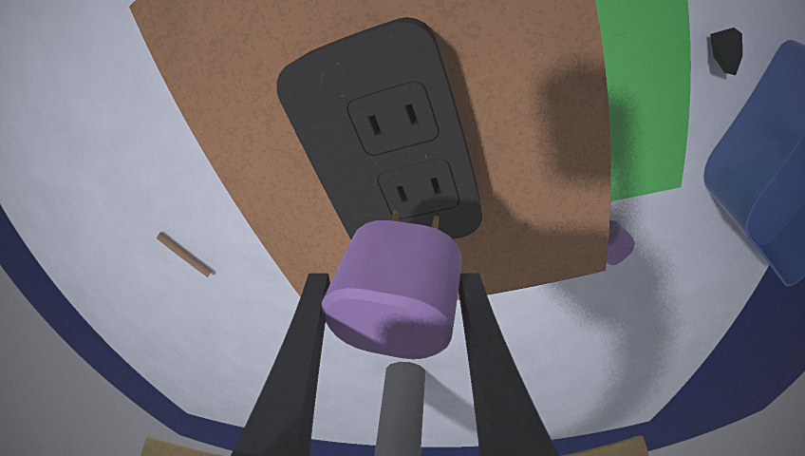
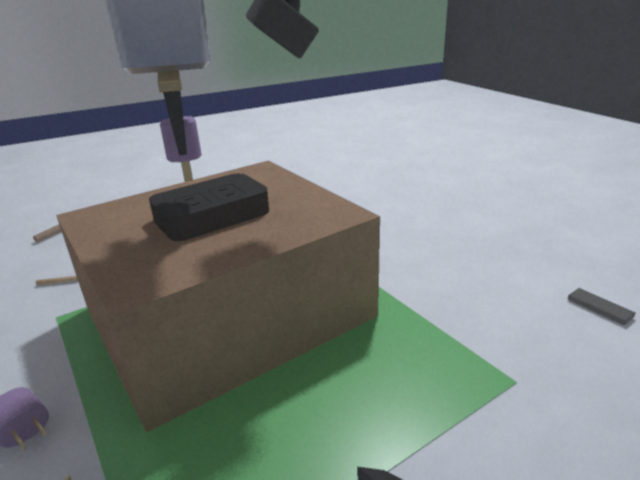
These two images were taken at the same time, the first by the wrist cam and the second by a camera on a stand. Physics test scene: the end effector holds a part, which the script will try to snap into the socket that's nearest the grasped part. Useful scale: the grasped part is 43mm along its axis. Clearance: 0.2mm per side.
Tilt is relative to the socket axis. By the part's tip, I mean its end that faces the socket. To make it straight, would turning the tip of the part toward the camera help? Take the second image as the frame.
No
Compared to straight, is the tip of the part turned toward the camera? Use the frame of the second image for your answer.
Yes
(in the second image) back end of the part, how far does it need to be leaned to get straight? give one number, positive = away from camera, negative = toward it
-7°
